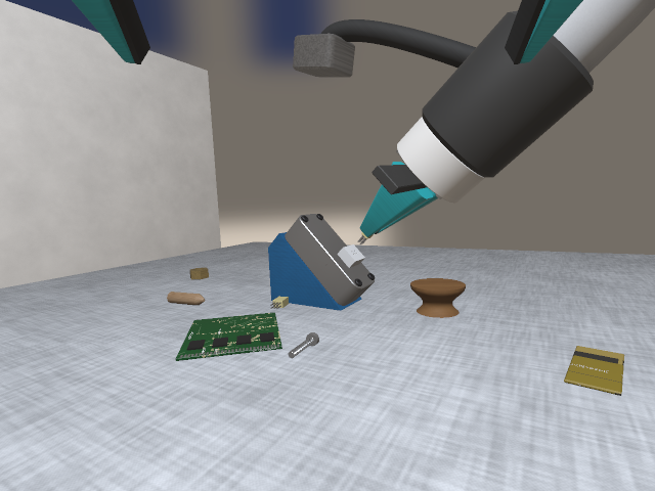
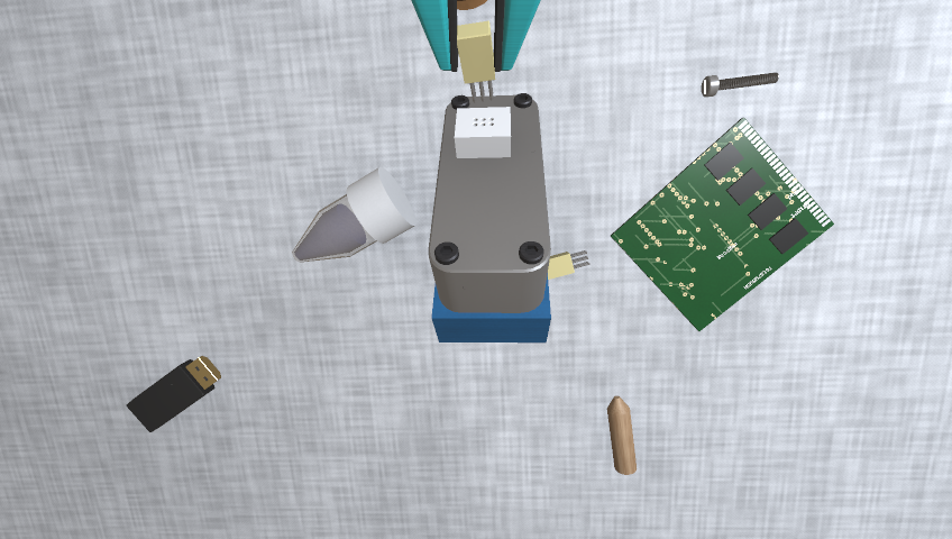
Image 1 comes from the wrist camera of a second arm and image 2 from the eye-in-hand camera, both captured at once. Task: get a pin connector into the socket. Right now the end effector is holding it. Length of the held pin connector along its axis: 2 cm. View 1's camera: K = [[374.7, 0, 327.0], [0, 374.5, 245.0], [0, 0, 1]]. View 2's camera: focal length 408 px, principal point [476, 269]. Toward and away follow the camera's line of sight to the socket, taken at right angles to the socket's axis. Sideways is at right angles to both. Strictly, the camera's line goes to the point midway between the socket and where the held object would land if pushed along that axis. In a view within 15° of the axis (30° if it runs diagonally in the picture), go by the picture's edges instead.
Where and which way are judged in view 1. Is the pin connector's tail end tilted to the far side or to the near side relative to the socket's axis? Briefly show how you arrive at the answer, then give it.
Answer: If it were straight, the pin connector would be seen about 66° from end-on
It's seen about 72° from end-on
Its tail end leans 72 - 66 = 6° to the far side, so its tip points to the near side
Answer: Far side
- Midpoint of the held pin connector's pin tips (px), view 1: [360, 242]
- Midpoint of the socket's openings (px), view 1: [354, 252]
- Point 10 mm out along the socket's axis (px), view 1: [362, 244]
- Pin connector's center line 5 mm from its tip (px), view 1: [364, 238]
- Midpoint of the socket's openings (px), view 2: [483, 121]
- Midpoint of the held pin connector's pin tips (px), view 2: [483, 97]
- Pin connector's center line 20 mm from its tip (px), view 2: [473, 30]
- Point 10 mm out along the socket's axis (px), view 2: [481, 92]
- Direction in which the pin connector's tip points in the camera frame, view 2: [0.14, 0.49, 0.86]
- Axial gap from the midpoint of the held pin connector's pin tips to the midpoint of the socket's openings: 9.7 mm
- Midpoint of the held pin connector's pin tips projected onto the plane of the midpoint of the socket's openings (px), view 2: [484, 125]
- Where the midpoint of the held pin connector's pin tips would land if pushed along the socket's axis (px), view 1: [352, 250]
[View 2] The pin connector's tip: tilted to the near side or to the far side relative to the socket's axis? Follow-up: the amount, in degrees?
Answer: Far side, 5°
